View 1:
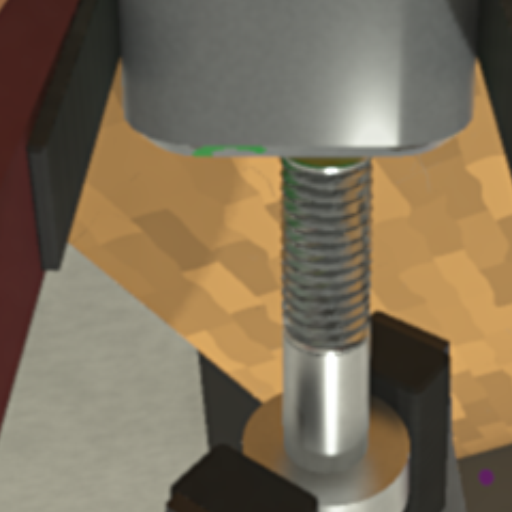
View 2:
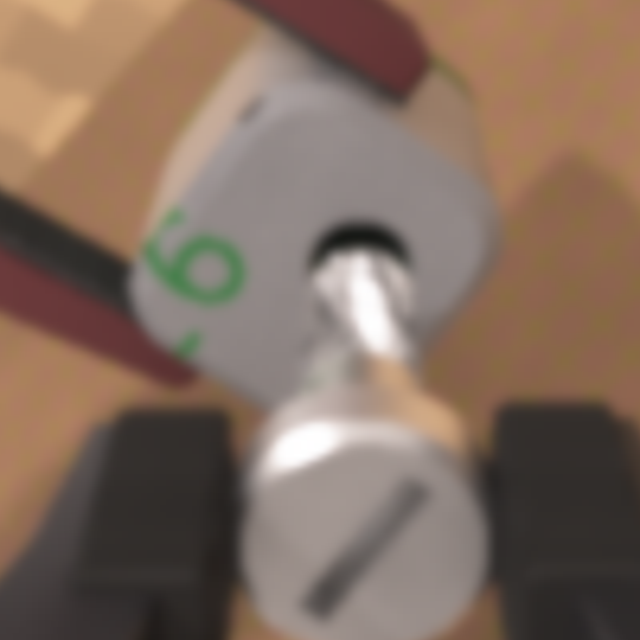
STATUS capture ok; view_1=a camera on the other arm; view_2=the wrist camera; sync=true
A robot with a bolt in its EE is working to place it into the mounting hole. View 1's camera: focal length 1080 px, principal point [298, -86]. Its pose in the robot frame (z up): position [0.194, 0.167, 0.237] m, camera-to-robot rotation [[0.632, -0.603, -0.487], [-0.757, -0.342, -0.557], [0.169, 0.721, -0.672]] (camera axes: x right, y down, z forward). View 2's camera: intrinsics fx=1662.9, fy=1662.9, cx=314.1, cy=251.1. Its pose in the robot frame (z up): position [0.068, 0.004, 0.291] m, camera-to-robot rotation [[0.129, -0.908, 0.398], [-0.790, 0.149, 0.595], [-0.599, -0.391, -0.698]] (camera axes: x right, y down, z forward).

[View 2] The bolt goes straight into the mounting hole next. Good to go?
Yes. It's lined up and straight, so push it straight in.
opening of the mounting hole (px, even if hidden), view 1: [327, 82]
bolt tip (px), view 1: [326, 145]
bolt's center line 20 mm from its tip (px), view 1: [326, 309]
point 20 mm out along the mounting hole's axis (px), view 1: [325, 253]
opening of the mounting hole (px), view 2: [360, 268]
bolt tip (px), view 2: [360, 297]
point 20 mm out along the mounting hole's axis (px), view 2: [360, 356]
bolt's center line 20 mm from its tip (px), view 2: [361, 393]
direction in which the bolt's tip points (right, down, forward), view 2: [0.02, -0.37, 0.93]
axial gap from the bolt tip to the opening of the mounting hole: 7.1 mm
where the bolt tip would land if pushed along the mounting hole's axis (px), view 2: [360, 268]
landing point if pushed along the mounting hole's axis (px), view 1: [327, 82]
